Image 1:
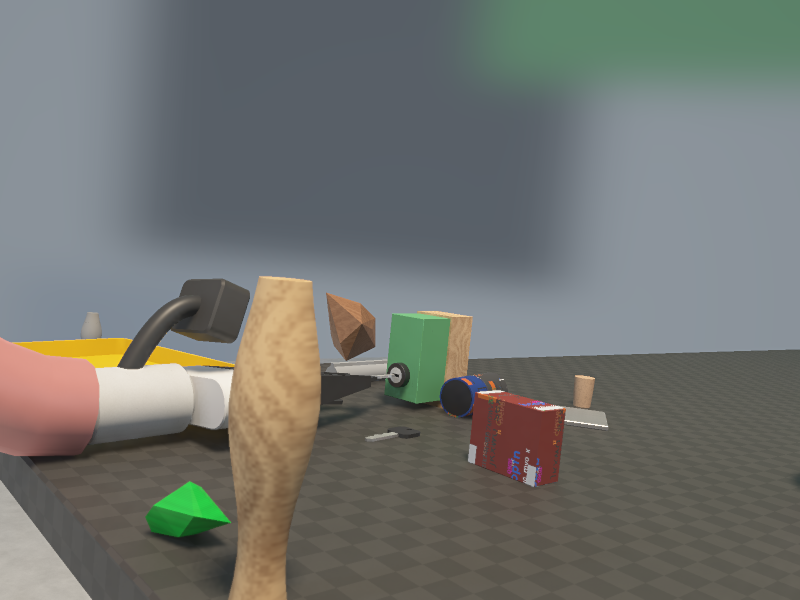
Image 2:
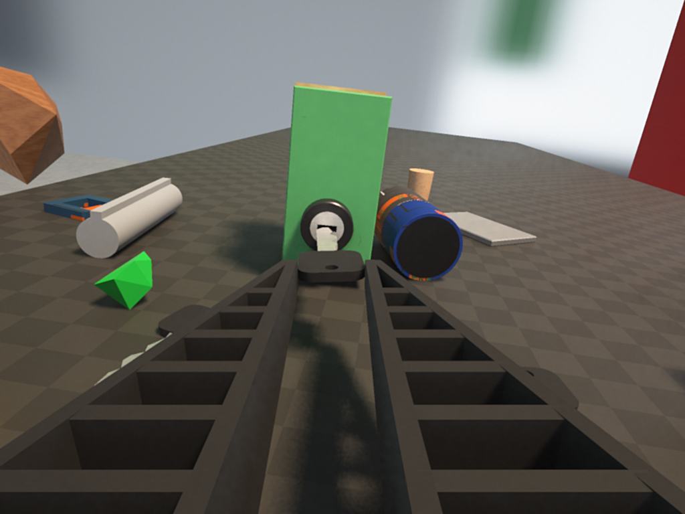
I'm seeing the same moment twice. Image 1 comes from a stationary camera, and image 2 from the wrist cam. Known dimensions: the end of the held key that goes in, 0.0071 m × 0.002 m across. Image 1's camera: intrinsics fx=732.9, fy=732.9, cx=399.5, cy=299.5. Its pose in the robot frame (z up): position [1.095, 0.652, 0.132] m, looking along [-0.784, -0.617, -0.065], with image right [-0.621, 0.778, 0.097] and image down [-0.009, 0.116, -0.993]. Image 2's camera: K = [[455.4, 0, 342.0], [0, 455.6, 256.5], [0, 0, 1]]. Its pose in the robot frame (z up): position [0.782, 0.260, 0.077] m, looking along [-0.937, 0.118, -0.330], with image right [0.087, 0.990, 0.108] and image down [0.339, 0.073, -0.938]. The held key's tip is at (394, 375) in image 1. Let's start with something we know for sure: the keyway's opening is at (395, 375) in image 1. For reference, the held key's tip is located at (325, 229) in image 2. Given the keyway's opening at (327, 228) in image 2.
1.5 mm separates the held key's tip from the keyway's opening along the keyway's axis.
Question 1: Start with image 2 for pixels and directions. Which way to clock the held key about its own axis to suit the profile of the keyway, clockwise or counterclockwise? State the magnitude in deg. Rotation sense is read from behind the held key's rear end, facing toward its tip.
clockwise, 6 degrees
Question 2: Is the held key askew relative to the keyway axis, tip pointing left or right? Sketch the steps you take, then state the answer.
Tip at (325, 229)
50 mm back along its center line: (332, 276)
If it were straight, that would be at (324, 279)
The difference has a component of 7.7 px right
At about 3.52 px/mm, that's 7.7 / 3.52 = 2.2 mm
Its rear end leans asin(2.2 / 50) = 3° that way, so its tip points left
=> left
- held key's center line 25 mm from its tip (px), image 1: (374, 377)
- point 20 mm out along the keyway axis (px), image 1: (379, 376)
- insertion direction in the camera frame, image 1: [0.66, 0.02, 0.75]
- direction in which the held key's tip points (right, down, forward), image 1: [0.63, 0.03, 0.78]
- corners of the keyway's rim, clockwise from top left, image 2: (317, 224), (337, 226), (336, 232), (316, 230)
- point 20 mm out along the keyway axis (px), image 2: (326, 244)
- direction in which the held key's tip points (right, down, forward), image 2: [-0.07, -0.32, 0.94]
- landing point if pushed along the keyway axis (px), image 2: (325, 228)
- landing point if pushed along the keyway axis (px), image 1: (395, 375)
